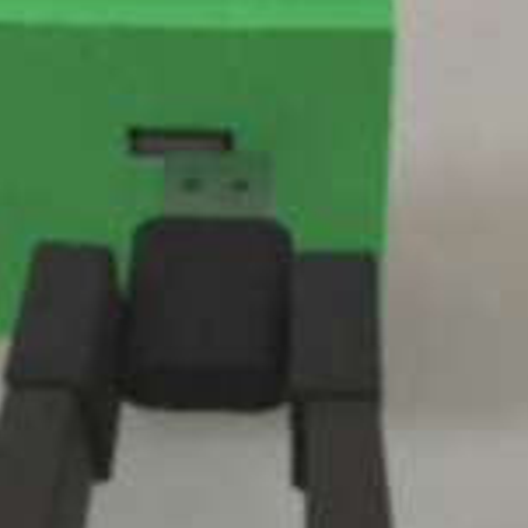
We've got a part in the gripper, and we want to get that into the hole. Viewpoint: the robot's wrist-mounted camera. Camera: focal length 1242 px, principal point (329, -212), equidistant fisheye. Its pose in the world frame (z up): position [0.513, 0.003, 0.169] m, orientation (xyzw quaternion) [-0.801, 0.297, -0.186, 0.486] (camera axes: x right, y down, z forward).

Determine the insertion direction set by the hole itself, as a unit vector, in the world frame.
[0.65, 0.76, 0.00]
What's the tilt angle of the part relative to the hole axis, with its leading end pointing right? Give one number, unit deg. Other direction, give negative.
0
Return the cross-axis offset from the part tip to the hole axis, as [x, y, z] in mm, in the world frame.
[-3.6, 3.1, 0.1]
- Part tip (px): (219, 164)
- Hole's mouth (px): (180, 143)
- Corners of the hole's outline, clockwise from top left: (124, 126), (233, 129), (234, 159), (128, 156)
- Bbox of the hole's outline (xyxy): [124, 126, 234, 159]
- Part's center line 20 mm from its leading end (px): (209, 297)
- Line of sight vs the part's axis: 44 degrees
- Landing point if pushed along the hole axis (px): (221, 144)
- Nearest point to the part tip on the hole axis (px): (177, 162)
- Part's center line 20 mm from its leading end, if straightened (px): (207, 299)
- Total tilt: 1 degree
